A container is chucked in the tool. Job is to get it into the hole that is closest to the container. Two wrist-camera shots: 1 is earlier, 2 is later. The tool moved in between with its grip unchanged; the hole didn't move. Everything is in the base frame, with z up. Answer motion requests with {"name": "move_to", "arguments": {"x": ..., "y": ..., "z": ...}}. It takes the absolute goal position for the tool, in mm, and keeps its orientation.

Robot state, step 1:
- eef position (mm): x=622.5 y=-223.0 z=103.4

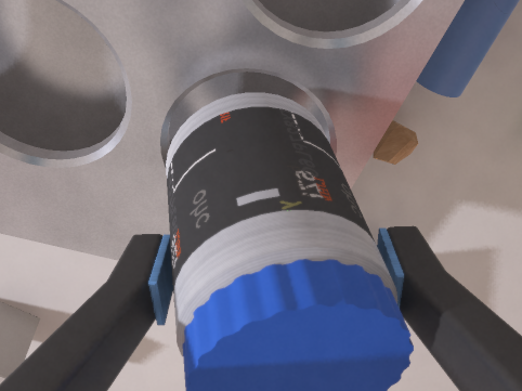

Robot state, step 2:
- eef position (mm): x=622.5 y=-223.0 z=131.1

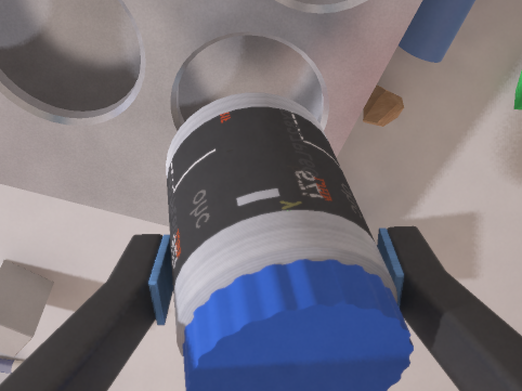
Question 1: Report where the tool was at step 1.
x=622.5 y=-223.0 z=103.4

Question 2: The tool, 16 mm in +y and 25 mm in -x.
{"name": "move_to", "arguments": {"x": 597.5, "y": -207.0, "z": 131.1}}
